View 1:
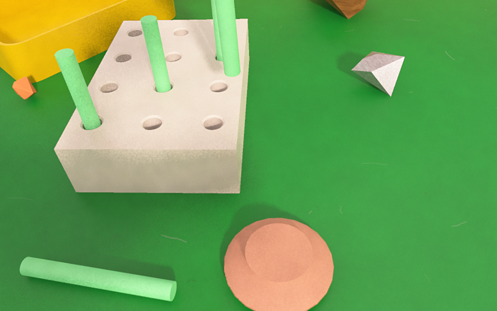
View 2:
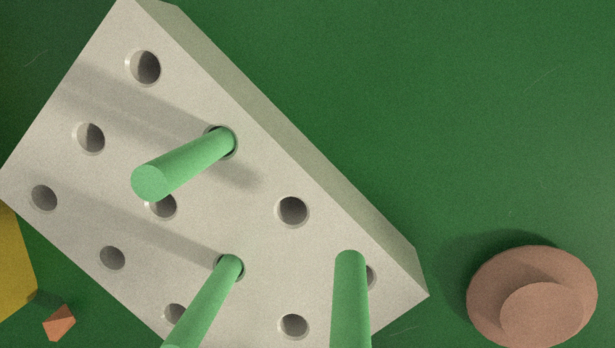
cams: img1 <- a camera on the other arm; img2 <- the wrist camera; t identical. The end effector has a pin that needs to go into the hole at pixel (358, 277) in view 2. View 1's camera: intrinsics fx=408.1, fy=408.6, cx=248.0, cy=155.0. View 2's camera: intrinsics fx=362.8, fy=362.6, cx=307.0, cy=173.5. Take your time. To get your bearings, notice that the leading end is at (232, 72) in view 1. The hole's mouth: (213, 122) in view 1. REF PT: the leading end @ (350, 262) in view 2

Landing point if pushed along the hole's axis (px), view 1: (234, 104)
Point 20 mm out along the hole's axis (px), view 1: (209, 93)
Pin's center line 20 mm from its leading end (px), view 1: (228, 40)
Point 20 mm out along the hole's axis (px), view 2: (358, 313)
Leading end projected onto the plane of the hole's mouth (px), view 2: (351, 229)
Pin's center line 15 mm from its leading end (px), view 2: (350, 296)
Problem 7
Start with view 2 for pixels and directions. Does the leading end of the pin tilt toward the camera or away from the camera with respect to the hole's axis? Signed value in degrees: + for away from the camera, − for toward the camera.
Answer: -3
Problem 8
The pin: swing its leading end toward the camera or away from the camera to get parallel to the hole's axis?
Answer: Away
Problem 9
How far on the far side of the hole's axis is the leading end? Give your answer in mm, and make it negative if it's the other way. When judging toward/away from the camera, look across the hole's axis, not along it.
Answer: -19.6
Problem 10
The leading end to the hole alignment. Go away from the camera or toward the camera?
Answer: Away
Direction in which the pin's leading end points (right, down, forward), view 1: [0.06, 0.67, 0.74]
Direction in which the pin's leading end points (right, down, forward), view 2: [0.11, -0.35, 0.93]
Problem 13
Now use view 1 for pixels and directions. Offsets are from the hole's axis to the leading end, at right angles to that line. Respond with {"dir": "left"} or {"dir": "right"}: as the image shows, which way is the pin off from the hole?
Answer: {"dir": "right"}
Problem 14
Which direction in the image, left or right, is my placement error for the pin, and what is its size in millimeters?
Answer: Right, 13.7 mm
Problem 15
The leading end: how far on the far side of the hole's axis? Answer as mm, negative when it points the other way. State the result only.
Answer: 14.3
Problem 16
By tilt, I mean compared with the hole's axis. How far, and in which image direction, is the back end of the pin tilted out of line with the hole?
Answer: 2° to the left
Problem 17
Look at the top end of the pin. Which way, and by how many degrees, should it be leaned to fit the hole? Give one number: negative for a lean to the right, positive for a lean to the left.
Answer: -2°
